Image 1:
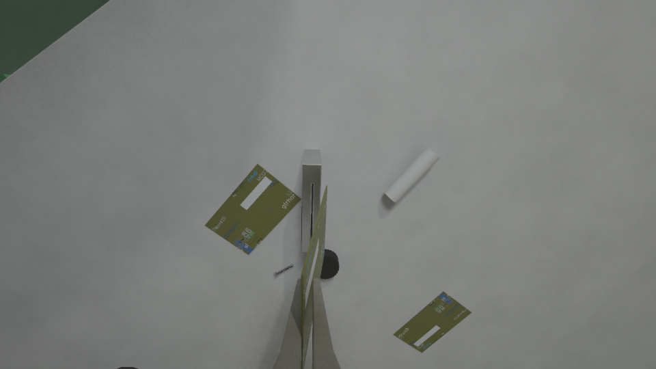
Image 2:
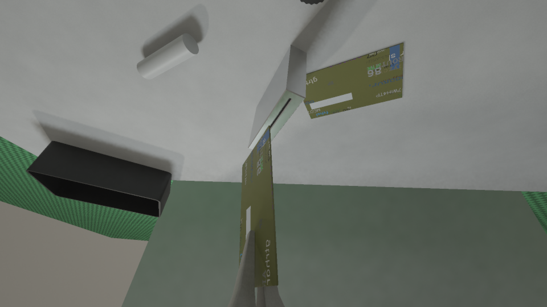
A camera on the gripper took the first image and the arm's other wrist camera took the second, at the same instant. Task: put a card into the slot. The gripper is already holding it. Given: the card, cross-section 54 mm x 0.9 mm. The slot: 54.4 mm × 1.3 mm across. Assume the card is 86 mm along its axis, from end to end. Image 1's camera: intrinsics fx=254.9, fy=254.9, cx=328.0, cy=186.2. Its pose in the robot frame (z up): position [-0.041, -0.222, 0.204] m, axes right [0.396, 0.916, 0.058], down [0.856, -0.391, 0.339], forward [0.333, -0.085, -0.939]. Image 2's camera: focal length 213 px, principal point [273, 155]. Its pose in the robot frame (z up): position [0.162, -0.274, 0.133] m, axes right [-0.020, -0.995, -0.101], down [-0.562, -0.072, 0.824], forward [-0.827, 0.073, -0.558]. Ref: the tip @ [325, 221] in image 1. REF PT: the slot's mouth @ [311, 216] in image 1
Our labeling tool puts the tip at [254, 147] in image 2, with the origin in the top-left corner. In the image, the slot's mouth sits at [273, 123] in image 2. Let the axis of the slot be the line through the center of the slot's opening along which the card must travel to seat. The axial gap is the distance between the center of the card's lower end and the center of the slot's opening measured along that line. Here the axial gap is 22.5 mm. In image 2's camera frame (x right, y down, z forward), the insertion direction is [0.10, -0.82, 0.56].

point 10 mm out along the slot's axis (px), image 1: [311, 222]
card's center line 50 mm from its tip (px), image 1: [315, 268]
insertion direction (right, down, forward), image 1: [-0.06, -0.34, 0.94]
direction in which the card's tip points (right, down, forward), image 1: [0.09, -0.36, 0.93]
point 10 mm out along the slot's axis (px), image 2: [272, 133]
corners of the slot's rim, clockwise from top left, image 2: [288, 99], [290, 100], [261, 141], [260, 140]
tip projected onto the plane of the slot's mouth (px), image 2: [258, 124]
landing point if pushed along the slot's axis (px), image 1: [323, 207]

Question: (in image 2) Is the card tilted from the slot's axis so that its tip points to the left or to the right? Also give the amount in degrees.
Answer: left, 9 degrees

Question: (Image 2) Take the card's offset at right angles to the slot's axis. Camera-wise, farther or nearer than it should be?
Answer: Farther

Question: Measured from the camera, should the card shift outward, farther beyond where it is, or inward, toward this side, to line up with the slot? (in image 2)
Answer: Inward

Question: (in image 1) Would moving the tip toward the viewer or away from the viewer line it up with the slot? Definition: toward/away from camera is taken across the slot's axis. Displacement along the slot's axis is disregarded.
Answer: away
